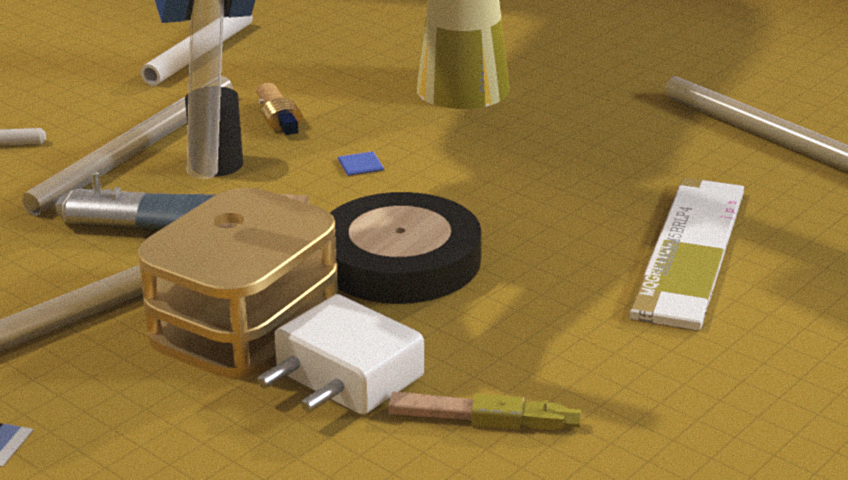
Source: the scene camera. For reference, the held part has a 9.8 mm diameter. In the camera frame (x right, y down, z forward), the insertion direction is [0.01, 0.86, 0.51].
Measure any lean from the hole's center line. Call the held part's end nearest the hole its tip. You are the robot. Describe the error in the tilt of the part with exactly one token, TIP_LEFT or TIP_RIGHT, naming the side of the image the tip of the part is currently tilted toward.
TIP_LEFT
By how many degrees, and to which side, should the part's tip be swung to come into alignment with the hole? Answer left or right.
5.7 degrees, right
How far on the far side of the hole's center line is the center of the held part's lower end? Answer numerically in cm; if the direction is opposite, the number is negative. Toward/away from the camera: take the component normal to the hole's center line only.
-0.41
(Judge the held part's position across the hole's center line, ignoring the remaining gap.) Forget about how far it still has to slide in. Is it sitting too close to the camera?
Yes
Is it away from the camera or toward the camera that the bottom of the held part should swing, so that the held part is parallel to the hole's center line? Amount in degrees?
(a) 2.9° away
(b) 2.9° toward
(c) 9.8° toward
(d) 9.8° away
c
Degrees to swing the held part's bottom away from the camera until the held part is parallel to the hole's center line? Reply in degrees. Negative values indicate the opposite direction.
-9.8
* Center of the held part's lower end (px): (202, 170)
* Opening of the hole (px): (228, 220)
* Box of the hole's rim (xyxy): [212, 212, 244, 228]
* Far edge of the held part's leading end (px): (201, 161)
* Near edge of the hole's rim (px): (229, 228)
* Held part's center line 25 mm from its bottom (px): (204, 105)
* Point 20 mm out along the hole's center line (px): (223, 166)
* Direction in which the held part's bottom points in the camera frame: [-0.11, 0.77, 0.63]
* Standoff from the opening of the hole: 2.15 cm
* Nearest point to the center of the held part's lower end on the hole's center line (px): (223, 162)
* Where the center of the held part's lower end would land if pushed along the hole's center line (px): (207, 228)
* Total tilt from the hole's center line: 11.3°
